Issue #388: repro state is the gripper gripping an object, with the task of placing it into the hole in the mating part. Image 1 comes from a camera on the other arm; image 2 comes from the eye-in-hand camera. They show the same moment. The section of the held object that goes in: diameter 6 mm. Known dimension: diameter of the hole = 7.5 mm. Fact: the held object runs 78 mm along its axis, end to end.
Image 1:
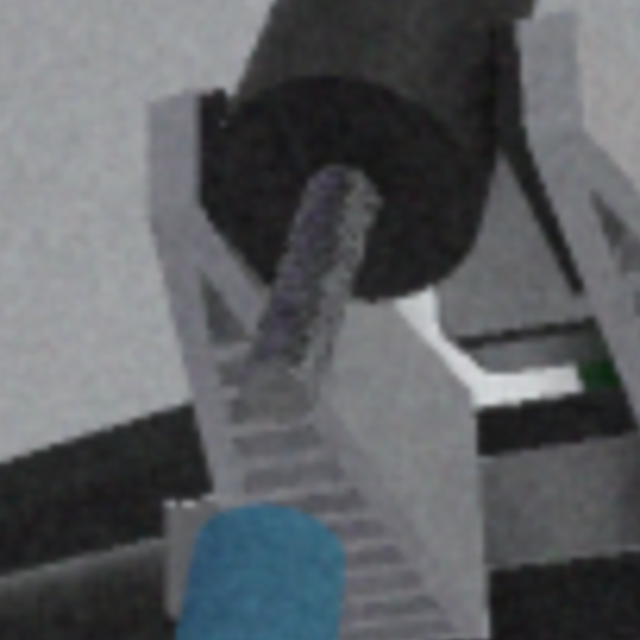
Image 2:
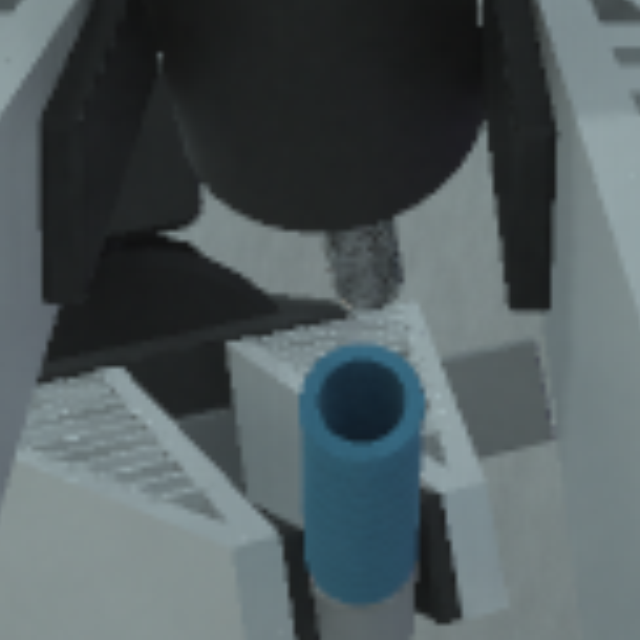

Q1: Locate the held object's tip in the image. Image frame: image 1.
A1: (275, 396)

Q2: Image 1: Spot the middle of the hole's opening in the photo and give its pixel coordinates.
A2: (269, 557)

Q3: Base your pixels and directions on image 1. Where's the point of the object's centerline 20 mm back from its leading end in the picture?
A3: (335, 219)

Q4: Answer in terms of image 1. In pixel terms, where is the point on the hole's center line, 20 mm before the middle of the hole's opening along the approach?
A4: (301, 354)

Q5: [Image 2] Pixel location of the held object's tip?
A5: (368, 280)

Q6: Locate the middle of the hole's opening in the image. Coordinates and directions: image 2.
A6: (362, 400)

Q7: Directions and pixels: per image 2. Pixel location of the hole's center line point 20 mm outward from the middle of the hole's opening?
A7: (363, 255)

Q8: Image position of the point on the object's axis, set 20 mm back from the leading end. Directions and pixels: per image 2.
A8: (338, 124)

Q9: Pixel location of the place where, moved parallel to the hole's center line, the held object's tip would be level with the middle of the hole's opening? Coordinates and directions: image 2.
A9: (366, 373)

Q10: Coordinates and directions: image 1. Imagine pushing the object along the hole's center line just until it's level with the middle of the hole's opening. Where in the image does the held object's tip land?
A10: (252, 534)

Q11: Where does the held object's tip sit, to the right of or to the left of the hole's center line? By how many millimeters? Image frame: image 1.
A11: 1.3 mm left

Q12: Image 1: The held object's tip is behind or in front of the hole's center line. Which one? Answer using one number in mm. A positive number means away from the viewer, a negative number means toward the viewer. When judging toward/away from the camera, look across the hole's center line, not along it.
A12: -2.0

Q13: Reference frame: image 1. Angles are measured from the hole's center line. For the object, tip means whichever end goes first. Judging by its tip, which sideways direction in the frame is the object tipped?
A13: Left

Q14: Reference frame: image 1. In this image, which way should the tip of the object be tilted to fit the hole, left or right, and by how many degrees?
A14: Right, 7 degrees

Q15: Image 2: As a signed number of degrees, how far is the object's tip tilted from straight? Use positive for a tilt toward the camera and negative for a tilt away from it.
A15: -2°

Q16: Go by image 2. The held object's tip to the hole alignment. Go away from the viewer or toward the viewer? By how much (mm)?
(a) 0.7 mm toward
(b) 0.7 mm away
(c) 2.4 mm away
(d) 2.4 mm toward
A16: d

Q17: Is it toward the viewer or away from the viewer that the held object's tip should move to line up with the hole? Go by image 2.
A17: toward
